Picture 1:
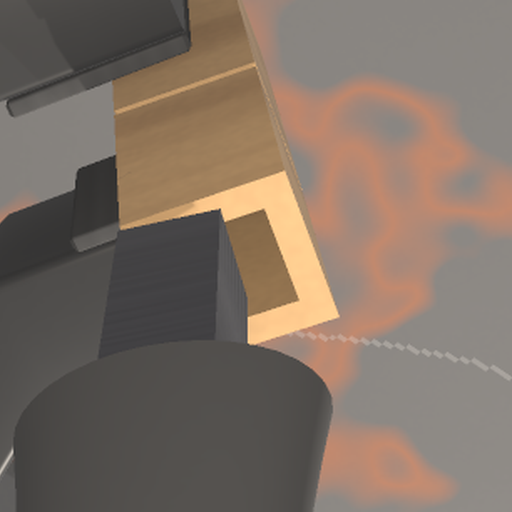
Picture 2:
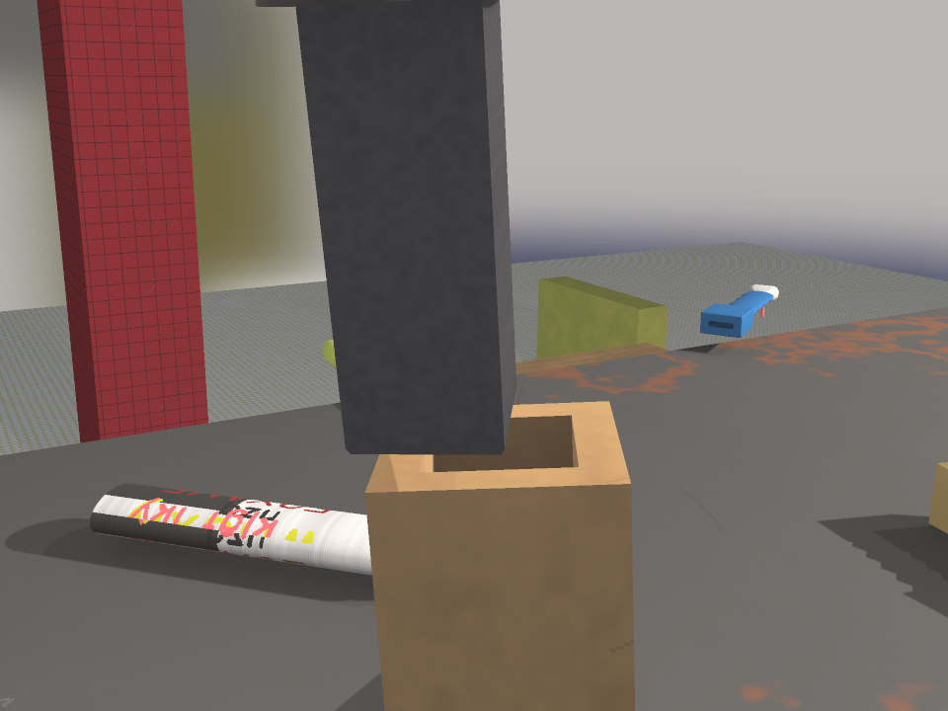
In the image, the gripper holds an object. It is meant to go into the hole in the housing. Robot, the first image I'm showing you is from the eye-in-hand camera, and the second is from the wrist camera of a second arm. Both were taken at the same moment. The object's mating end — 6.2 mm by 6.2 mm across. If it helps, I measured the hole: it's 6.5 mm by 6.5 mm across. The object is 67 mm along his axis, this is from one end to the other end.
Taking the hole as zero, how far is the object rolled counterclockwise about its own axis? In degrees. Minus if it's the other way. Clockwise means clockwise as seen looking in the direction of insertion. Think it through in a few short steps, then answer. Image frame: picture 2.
Across its tip, its midline runs from (363, 422) to (511, 421)
Matched to the hole, that would run from (362, 424) to (511, 419)
So it's rolled about 4° clockwise
Answer: -4

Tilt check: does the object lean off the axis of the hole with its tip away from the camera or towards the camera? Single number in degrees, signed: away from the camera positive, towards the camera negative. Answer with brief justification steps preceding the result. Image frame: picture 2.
Tip at (436, 422)
10 mm back along its center line: (418, 181)
If it were straight, that would be at (419, 177)
The difference has a component of 2.6 px towards the camera
At about 2.51 px/mm, that's 2.6 / 2.51 = 1.0 mm
Its tail end leans asin(1.0 / 10) = 6° that way, so its tip points away from the camera
Answer: 6

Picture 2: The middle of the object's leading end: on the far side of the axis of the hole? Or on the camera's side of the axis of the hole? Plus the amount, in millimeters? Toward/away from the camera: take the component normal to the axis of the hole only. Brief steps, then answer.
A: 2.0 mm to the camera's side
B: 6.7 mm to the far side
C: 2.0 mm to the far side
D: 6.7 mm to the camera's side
Picture 2: tip at (436, 422), hole at (499, 442)
Picture 1: tip at (183, 262), hole at (230, 272)
Let g be the gap along the axis, d the offset away from picture 2's camera, and s the offset to the right in picture 2
s ≈ -2.6 mm
In picture 2 it looks 1.0 mm out along the axis: 0.94 g + 0.34 d + 0.01 s = 1.0
In picture 1 it looks -2.6 mm across the axis (right is positive): 0.97 d + 0.25 s = -2.6
Solving: g = 1.8 mm, d = -2.0 mm
Answer: A

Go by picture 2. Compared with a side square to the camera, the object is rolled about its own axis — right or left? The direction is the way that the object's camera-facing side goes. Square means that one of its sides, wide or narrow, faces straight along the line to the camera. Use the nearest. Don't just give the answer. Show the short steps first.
Across its tip, its midline runs from (363, 422) to (511, 421)
Square to the camera, that would run from (361, 428) to (511, 416)
So it's rolled about 10° left
Answer: left
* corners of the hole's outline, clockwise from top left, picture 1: (160, 243), (264, 208), (299, 300), (197, 333)
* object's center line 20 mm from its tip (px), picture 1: (167, 466)
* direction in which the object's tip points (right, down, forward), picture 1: [0.13, -0.36, 0.92]
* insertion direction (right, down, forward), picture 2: [0.06, 0.96, 0.26]
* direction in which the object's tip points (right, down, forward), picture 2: [0.06, 0.93, 0.36]
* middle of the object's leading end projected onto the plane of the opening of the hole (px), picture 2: (439, 462)
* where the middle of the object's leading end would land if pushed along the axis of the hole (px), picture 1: (181, 248)
